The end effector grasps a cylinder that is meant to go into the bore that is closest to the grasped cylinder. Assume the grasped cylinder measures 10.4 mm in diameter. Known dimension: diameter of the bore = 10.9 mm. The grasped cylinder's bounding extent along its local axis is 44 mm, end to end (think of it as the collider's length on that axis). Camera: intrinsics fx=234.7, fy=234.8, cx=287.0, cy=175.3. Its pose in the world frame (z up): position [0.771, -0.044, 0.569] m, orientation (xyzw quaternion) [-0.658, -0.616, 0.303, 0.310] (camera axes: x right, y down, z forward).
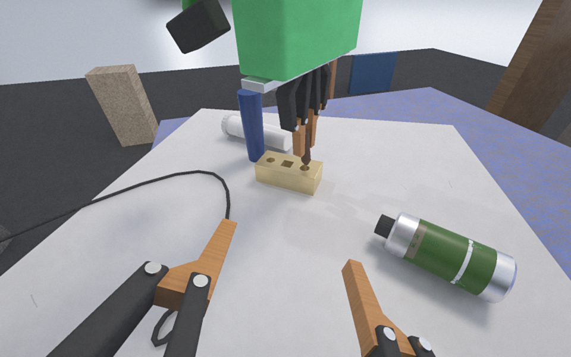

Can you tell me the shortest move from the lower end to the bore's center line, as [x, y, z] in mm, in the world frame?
[-1.0, -1.8, 0.0]

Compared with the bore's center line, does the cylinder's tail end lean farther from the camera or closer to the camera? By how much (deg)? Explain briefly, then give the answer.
If it were straight, the cylinder would be seen about 54° from end-on
It's seen about 45° from end-on
Its tail end leans 54 - 45 = 9° closer to the camera, so its lower end points farther from the camera
Final answer: closer, 9°

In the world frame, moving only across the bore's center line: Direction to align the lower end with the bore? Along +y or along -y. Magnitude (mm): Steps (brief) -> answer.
Move right ≈ -1.9 mm, along [0.14, 0.99, 0.00]
Move farther from the camera ≈ 0.8 mm, along [-0.99, 0.14, 0.00]
y: -1.9 × 0.99 + 0.8 × 0.14 = -1.8 mm
Final answer: -y, 1.8 mm

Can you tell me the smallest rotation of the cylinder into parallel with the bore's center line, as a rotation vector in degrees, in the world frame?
[-7, -8, 0]
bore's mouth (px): (304, 167)
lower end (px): (306, 164)
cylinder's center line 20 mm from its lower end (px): (305, 150)
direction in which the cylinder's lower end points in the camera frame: [0.13, 0.67, 0.73]
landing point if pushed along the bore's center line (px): (306, 168)
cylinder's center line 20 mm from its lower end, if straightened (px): (307, 148)
